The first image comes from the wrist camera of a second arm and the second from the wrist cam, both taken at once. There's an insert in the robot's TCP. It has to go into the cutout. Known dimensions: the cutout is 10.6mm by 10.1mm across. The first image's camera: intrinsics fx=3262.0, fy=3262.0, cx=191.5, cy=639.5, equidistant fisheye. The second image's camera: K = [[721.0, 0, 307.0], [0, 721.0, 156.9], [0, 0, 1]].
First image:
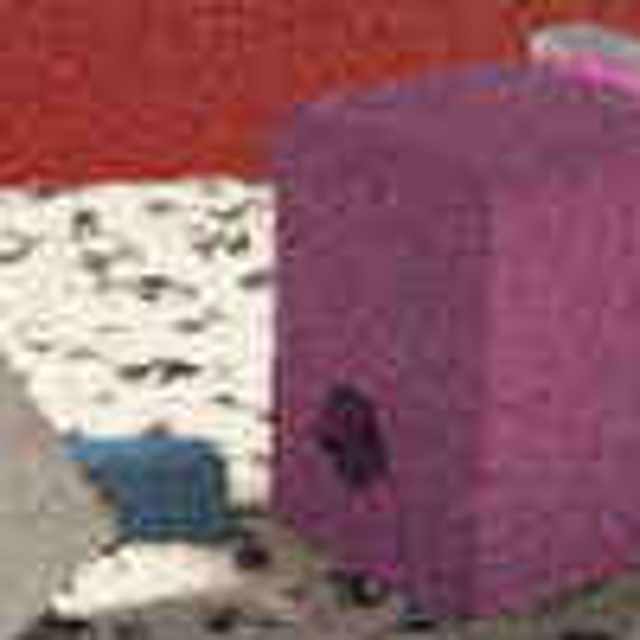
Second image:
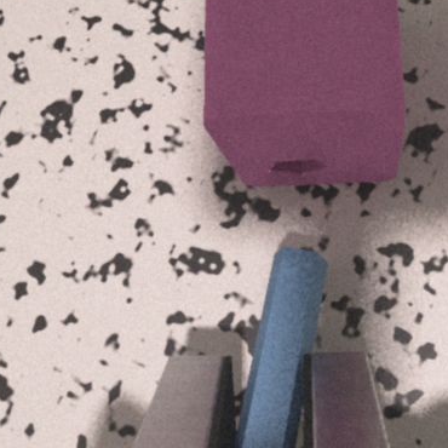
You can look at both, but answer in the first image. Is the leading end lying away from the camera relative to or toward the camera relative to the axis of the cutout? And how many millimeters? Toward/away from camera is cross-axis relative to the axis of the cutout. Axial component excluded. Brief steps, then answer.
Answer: The first image: leading end at [208, 491], cutout at [349, 438]
The second image: leading end at [301, 256], cutout at [298, 167]
Let g be the gap along the axis, d the offset away from the first image's camera, and s the offset downward in the first image
s ≈ 1.0 mm
In the first image it looks 13.2 mm out along the axis: 0.81 g + 0.59 d = 13.2
In the second image it looks 0.1 mm across the axis (right is positive): -0.84 d + 0.55 s = 0.1
Solving: g = 15.9 mm, d = 0.5 mm
Answer: Away, 0.5 mm
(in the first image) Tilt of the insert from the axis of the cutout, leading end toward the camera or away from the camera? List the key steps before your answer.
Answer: If it were straight, the insert would be seen about 57° from end-on
It's seen about 64° from end-on
Its back end leans 64 - 57 = 7° away from the camera, so its leading end points toward the camera
Answer: Toward
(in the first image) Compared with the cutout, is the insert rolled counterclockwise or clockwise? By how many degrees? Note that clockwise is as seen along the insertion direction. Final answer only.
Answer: Clockwise, 4 degrees
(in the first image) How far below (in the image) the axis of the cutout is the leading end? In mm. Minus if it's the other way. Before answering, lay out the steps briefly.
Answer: Leading end at [208, 491], cutout at [349, 438]
Gap along the axis ≈ 15.9 mm
Pushed straight in, it lands at [349, 450]
Its miss has a component of 11.5 px down in the image
Scale that way ≈ 11.02 px/mm
Offset = 11.5 / 11.02 = 1.0 mm
Answer: 1.0
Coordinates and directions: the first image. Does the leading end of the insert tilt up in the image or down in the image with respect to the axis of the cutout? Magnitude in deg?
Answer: Down, 13 degrees
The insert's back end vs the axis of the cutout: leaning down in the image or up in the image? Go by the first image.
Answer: Up
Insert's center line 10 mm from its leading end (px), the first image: [105, 494]
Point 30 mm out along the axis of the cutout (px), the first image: [77, 516]
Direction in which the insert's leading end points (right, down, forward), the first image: [0.90, -0.05, 0.44]
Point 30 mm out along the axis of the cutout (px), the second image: [302, 337]
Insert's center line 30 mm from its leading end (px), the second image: [266, 433]
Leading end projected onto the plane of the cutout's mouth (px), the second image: [299, 169]
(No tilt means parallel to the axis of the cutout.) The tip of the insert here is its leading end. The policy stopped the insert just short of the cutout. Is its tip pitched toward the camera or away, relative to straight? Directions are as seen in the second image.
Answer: Its tip is pitched away from the camera.
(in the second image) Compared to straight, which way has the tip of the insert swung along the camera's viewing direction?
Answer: Away from the camera
